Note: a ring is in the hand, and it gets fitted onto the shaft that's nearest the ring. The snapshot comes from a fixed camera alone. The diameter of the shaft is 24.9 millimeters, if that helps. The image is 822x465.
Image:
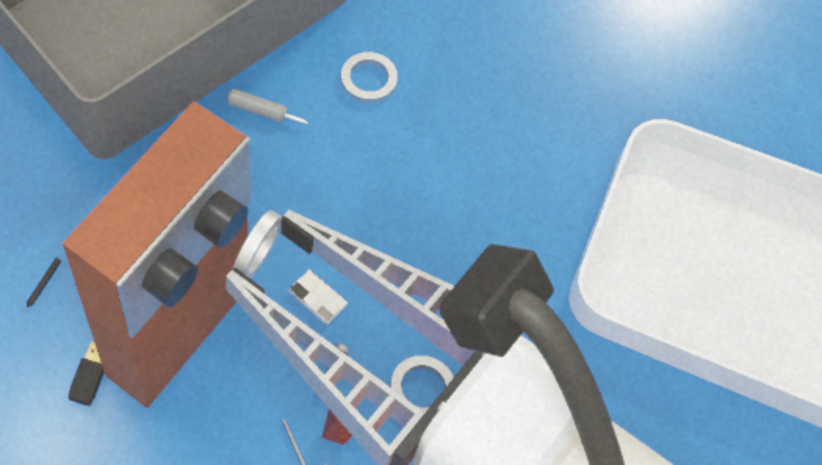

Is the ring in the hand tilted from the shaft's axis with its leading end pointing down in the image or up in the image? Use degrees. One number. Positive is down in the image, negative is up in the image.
4
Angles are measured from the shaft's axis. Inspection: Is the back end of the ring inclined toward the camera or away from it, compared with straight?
The back end is inclined 5° away from the camera.
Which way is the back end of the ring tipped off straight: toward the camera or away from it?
The back end is tipped away from the camera.
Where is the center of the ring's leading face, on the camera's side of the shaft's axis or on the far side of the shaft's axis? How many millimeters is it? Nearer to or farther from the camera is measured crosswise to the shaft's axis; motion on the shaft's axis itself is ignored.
Hard to tell from this view: somewhere between 3.0 mm to the camera's side and 9.0 mm to the far side. A closer look or another angle would help.
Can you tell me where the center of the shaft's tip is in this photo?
(233, 227)
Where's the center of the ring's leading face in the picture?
(252, 243)
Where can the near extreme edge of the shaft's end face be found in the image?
(227, 223)
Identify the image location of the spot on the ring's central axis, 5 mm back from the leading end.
(260, 248)
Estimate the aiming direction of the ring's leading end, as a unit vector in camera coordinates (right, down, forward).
[-0.83, -0.48, 0.27]
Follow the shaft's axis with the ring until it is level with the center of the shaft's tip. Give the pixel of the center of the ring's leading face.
(232, 229)
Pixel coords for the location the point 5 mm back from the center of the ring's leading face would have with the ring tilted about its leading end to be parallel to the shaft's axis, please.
(260, 248)
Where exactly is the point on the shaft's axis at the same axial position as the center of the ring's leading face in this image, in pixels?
(253, 241)
